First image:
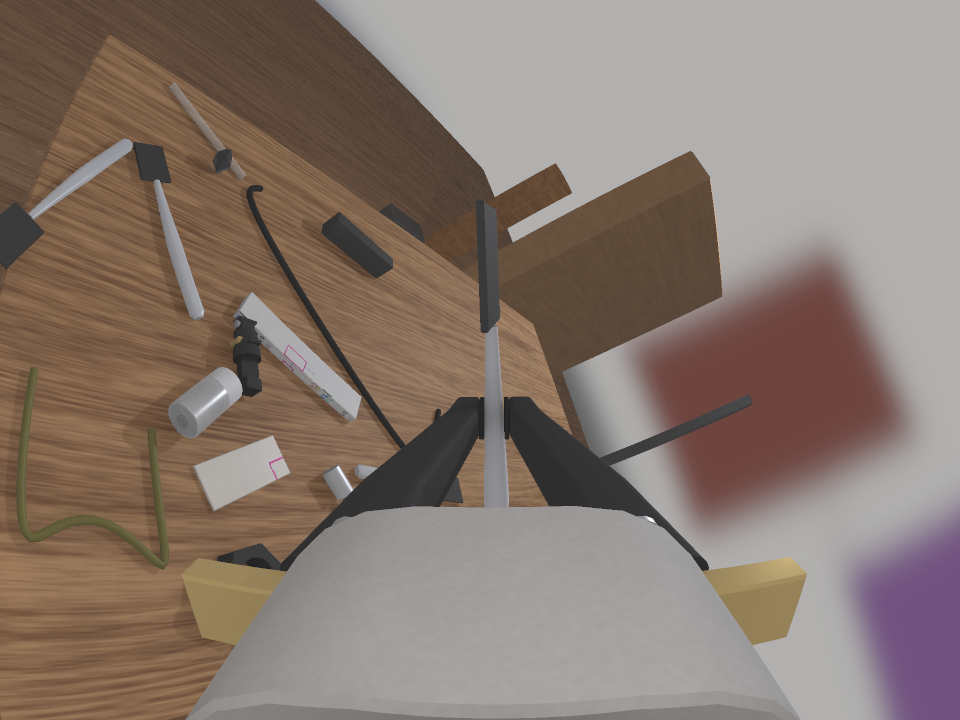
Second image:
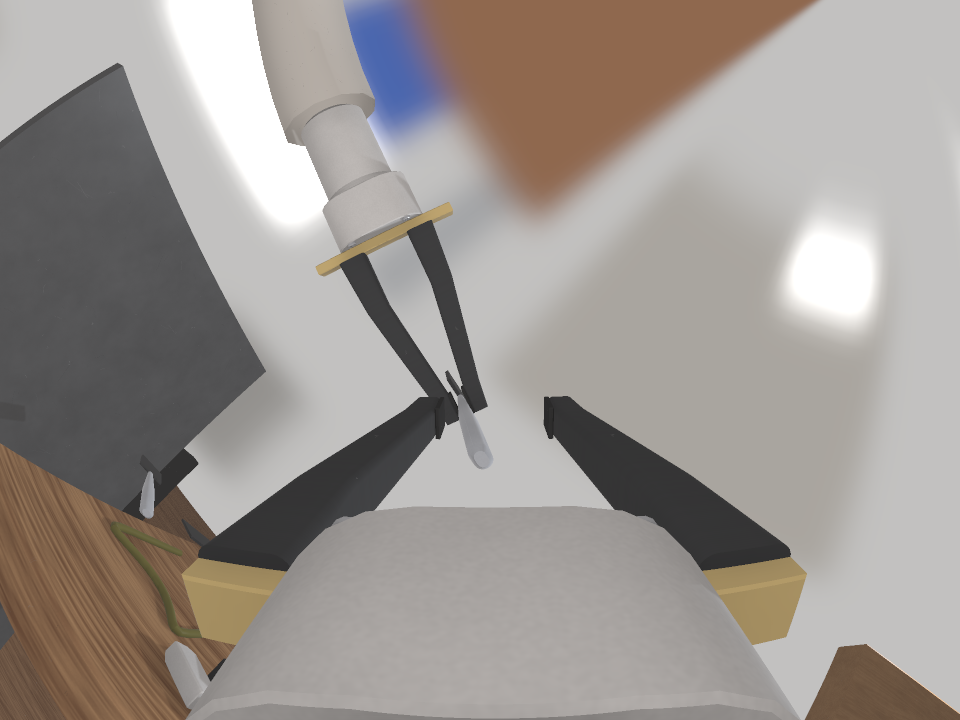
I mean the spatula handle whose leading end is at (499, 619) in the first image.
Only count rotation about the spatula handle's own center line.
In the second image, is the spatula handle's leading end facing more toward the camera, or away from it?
toward

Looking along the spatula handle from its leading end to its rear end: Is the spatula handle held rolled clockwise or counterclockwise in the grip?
counterclockwise

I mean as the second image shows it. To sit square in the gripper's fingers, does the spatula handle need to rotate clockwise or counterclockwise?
clockwise

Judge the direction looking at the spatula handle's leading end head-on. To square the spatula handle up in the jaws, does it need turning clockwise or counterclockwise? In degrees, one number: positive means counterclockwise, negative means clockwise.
-7
